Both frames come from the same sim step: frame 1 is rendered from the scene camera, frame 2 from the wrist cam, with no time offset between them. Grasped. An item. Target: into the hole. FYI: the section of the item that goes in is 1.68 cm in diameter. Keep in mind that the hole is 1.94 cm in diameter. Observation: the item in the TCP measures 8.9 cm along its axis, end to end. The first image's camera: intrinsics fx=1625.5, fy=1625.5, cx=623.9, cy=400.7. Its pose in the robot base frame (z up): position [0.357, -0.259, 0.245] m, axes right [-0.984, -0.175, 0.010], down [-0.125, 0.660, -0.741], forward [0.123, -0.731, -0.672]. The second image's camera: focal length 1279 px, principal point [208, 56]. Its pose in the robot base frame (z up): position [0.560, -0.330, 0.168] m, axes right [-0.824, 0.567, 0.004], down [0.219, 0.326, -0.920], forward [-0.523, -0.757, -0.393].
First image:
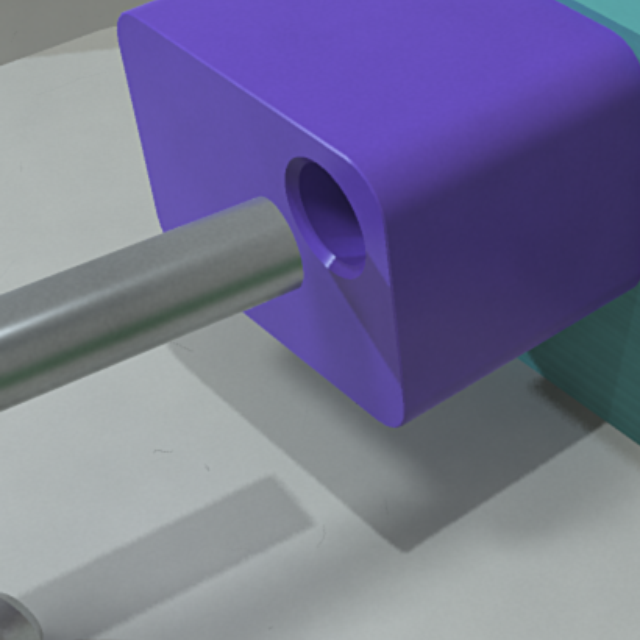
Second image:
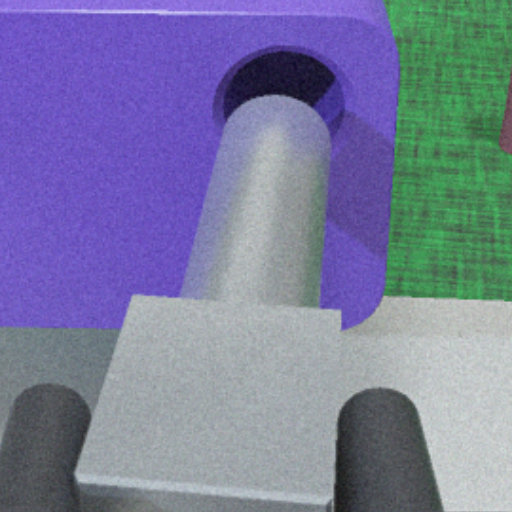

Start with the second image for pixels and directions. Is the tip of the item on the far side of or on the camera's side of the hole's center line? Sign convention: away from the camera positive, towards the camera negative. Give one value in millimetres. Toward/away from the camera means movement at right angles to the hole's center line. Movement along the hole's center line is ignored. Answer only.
1.3

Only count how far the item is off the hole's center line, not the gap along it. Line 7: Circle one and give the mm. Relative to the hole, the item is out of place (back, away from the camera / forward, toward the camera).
Back, away from the camera, 1.3 mm

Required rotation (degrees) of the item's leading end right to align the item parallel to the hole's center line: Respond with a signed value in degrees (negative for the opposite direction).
-5.7

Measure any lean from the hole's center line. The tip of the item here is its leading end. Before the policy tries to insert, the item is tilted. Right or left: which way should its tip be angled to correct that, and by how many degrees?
Left, 5.7 degrees

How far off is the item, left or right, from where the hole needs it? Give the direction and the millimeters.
1.6 mm left

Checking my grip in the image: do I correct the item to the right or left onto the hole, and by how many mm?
Right, 1.6 mm

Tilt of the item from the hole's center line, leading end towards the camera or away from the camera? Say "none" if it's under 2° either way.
none

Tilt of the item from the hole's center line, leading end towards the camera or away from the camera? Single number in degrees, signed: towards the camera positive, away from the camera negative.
-1.5
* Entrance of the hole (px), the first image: [324, 218]
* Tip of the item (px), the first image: [277, 243]
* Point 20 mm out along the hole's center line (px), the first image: [225, 267]
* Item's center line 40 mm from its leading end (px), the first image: [53, 332]
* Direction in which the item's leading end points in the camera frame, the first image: [0.78, -0.40, 0.48]
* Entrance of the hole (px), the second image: [284, 111]
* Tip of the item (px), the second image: [276, 145]
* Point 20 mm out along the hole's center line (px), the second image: [288, 172]
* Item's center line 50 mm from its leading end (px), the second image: [244, 334]
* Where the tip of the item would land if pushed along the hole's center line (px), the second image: [274, 120]
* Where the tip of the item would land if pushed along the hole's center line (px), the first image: [320, 221]
